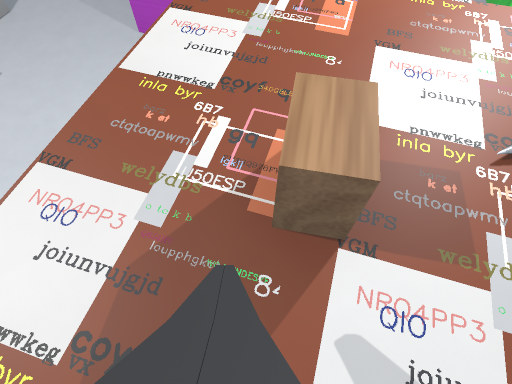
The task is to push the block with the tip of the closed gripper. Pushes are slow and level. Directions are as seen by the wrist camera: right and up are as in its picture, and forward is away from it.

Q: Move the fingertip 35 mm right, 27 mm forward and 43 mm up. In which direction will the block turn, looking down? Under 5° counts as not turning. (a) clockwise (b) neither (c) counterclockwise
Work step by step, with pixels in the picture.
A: The push goes from (225, 273) to (307, 163).
In the picture, it goes mostly up.
The center of mass is at (321, 159). Projected to the push's height, it's at (328, 134).
The push's line passes through the center of mass.
Pushing up, through the center of mass, slides it with almost no turn.
Answer: b

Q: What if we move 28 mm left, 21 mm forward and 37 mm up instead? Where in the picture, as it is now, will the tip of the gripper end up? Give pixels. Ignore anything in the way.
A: (165, 176)

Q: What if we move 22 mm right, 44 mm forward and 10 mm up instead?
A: (277, 231)

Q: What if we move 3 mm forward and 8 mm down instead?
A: (225, 293)

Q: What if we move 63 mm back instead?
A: (189, 366)

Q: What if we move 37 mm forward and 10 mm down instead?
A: (232, 274)

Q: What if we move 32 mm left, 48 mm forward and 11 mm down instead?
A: (172, 269)
